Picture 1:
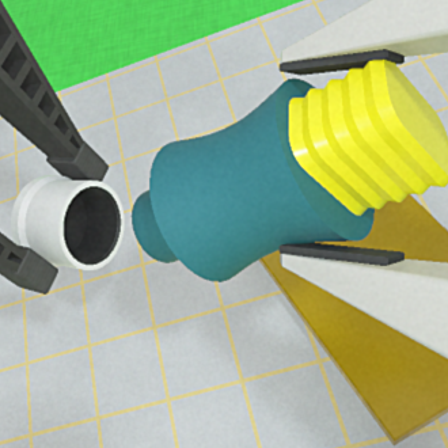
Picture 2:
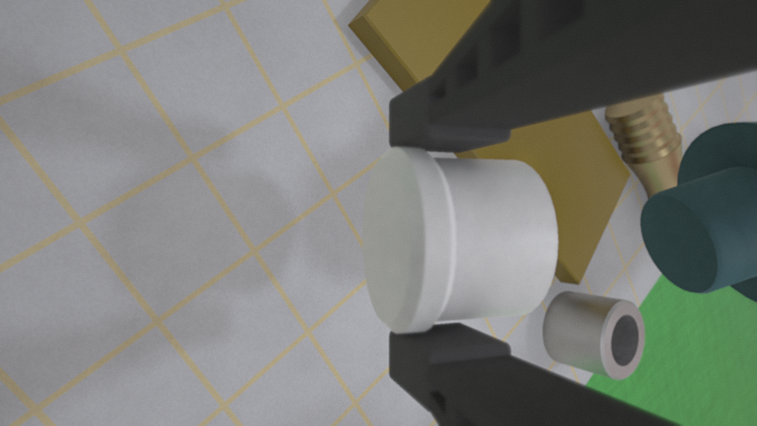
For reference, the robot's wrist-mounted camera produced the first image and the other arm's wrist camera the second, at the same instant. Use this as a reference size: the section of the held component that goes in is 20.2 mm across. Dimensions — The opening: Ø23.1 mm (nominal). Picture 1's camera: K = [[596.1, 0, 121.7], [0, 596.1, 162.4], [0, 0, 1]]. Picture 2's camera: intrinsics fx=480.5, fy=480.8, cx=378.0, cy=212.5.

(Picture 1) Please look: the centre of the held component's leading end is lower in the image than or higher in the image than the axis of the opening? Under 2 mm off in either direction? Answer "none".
none

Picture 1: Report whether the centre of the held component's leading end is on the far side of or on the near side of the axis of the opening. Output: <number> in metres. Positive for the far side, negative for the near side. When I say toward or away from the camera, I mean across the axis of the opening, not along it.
-0.0060
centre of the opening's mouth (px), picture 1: [93, 225]
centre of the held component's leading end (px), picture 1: [157, 227]
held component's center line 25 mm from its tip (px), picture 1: [230, 196]
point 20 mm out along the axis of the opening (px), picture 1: [140, 230]
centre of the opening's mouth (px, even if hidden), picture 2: [509, 237]
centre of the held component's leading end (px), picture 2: [675, 243]
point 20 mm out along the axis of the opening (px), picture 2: [601, 236]
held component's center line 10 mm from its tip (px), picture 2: [722, 227]
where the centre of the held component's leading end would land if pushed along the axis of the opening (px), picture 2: [528, 247]
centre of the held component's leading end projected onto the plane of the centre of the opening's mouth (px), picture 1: [79, 219]

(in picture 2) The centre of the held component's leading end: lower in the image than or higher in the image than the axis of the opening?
lower

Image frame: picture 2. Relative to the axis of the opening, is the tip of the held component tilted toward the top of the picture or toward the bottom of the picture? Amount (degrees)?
17 deg down

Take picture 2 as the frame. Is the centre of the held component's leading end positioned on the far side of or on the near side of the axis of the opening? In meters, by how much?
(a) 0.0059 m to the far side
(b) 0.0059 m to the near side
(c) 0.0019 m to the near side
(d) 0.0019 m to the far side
b

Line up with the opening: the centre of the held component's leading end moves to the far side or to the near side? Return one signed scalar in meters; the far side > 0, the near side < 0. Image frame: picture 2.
0.0059
